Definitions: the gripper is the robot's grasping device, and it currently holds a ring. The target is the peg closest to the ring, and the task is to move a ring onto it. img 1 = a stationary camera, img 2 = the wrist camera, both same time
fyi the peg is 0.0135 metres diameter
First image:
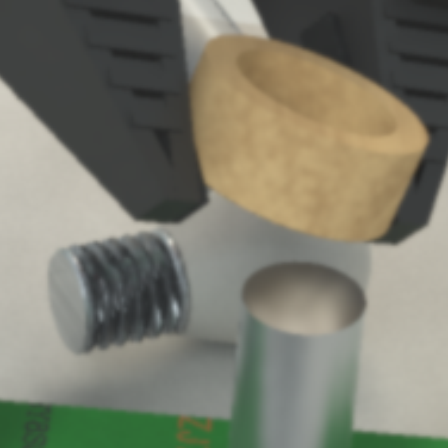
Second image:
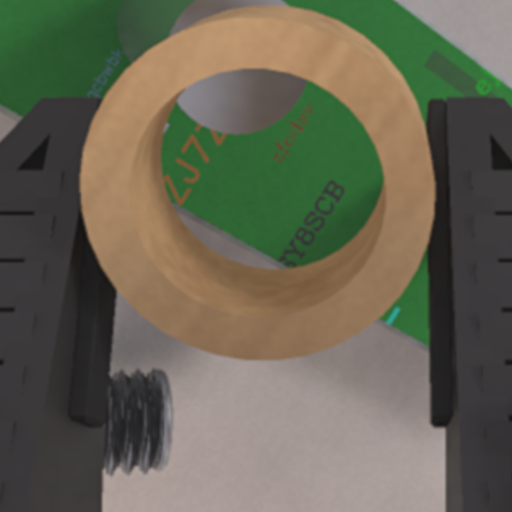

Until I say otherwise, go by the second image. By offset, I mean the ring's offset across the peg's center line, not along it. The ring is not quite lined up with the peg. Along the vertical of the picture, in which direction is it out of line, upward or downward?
Downward
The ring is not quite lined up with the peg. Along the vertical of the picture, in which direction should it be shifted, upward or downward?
Upward
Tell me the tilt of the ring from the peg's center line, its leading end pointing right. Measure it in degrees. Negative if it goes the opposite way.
22
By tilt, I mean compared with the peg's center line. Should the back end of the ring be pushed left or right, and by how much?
Right, 22°
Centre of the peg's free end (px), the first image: (304, 297)
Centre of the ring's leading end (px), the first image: (277, 180)
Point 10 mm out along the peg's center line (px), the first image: (311, 220)
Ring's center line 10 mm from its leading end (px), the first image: (313, 99)
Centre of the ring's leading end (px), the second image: (273, 162)
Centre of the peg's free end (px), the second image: (239, 61)
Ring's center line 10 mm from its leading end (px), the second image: (259, 193)
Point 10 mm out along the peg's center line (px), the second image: (269, 78)
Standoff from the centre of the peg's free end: 10.9 mm
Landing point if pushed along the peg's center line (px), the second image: (240, 135)
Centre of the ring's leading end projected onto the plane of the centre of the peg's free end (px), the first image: (269, 264)
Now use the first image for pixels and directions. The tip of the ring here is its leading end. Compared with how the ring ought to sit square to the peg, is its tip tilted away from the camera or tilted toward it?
Toward it
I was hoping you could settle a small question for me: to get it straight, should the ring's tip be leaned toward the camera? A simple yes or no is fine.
No
